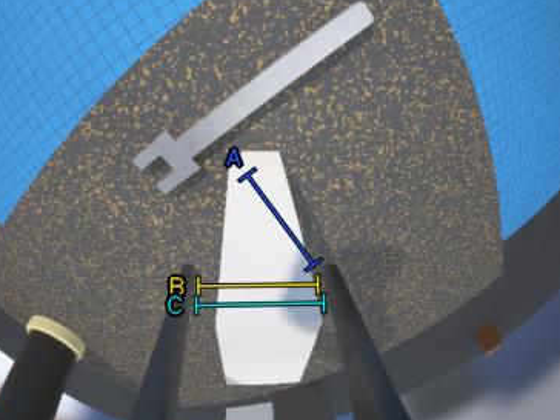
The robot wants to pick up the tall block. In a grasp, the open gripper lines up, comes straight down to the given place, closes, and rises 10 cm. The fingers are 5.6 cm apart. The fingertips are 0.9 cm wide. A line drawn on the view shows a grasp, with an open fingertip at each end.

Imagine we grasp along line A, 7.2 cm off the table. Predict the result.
It slips out as the fingers close.
